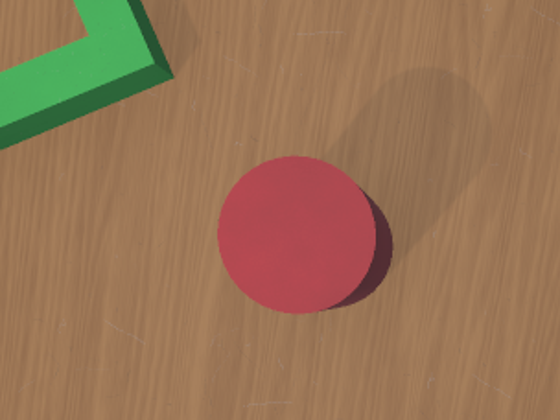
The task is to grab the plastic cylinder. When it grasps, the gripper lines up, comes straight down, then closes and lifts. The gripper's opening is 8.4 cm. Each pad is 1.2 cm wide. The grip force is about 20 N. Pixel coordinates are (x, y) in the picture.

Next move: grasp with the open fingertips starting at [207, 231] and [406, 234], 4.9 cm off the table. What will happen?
It's held firmly, and lifts cleanly.
